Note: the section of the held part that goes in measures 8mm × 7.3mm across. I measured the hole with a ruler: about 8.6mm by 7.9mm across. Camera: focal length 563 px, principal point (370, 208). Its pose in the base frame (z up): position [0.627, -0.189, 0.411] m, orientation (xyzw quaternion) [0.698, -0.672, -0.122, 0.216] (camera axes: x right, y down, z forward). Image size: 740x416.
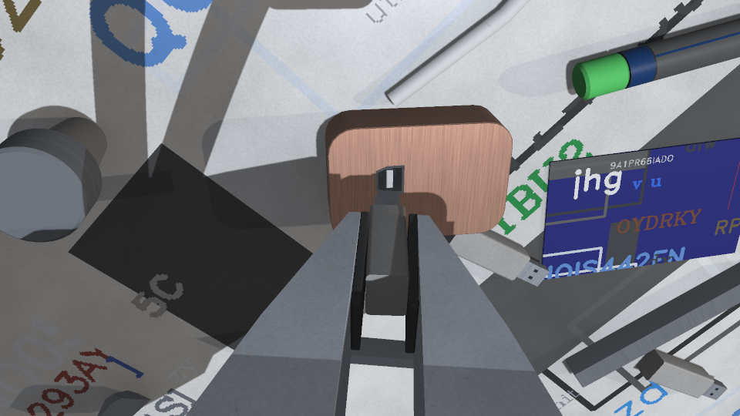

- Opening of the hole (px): (390, 180)
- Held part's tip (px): (386, 201)
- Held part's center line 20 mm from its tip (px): (386, 237)
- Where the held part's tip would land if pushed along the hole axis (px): (381, 183)
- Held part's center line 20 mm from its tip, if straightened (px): (397, 234)

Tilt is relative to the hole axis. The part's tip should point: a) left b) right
a

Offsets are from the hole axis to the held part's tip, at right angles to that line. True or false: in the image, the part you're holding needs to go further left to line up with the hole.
False

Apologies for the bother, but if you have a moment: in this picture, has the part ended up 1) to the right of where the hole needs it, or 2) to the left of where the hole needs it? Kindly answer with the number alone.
2

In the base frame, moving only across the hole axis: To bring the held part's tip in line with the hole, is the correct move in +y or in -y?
-y

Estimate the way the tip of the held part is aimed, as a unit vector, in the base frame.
[0.06, -0.14, -0.99]

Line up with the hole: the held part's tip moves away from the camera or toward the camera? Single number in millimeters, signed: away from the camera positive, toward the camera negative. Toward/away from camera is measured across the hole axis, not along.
0

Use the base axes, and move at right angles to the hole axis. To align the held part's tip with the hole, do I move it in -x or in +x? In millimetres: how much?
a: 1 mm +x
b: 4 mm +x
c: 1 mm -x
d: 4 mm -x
a

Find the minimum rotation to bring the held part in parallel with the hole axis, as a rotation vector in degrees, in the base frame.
[8, 3, 0]

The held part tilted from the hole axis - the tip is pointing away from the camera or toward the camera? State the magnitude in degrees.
0.0°
